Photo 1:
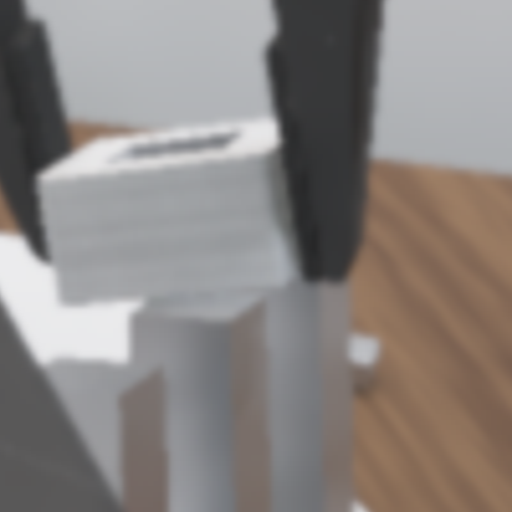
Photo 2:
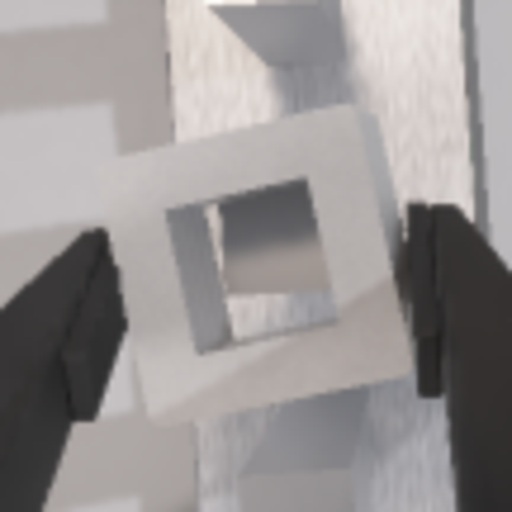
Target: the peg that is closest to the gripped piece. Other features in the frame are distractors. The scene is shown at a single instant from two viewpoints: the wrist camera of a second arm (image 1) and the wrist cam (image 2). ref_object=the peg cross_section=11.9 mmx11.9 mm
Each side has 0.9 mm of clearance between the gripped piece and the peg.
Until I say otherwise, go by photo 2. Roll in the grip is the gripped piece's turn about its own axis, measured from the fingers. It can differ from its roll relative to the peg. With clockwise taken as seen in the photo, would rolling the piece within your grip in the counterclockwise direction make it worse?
Yes
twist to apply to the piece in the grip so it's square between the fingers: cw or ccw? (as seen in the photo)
cw
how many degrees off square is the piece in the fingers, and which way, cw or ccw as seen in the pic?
9° ccw
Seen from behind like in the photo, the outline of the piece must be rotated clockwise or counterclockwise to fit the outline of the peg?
clockwise
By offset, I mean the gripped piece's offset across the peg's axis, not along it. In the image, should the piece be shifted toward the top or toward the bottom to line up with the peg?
Toward the top
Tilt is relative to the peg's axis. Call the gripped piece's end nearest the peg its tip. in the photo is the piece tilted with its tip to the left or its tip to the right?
right
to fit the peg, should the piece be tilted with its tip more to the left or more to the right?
left
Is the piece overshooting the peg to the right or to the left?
right
